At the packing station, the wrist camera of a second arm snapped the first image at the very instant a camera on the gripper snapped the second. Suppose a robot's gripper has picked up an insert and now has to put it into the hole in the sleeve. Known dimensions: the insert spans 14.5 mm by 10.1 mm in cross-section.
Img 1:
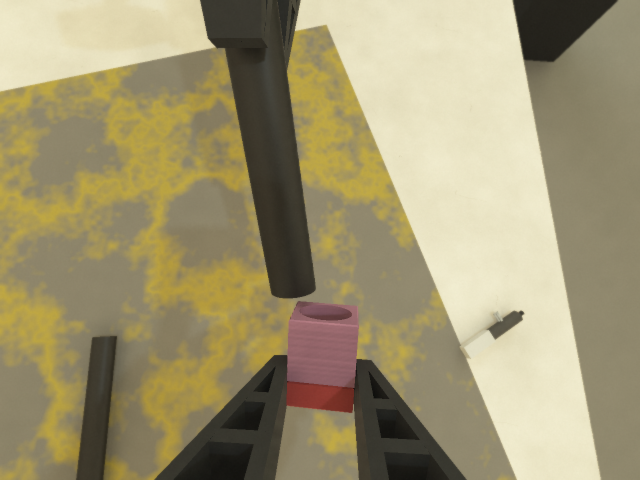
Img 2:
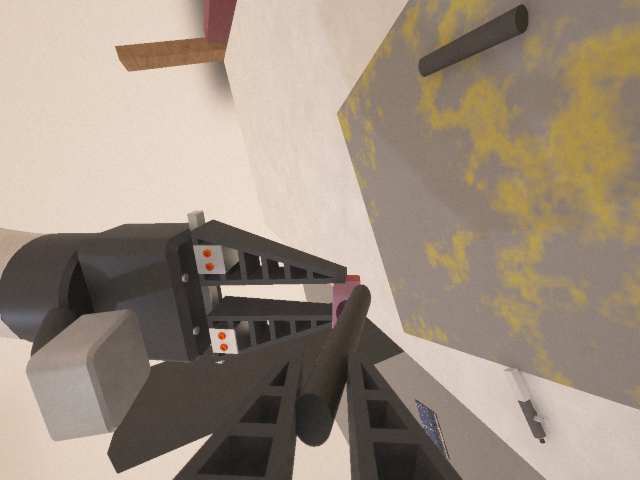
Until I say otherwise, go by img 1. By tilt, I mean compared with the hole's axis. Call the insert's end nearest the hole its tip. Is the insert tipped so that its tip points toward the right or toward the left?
Its tip points toward the right.
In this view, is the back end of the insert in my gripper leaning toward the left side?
Yes
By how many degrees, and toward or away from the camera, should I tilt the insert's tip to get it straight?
10 degrees, toward the camera.
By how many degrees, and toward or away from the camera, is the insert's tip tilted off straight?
10 degrees, away from the camera.
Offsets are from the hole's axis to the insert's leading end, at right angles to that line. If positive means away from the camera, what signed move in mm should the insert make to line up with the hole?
-7.8 mm
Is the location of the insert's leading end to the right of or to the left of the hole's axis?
left
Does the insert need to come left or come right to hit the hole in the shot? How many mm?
Right, 10.2 mm
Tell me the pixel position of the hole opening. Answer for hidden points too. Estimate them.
x=325, y=312
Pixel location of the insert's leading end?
x=293, y=289
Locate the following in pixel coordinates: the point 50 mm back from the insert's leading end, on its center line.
x=266, y=123
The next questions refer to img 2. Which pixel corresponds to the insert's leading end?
x=360, y=298
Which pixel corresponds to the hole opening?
x=346, y=313
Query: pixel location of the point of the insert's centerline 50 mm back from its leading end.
x=341, y=346
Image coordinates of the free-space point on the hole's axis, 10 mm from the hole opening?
x=347, y=323
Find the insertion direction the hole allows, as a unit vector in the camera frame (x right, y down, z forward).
[0.06, -0.31, 0.95]
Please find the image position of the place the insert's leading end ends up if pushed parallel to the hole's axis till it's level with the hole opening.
x=360, y=294
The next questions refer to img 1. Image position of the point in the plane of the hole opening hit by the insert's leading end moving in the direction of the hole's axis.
x=293, y=301
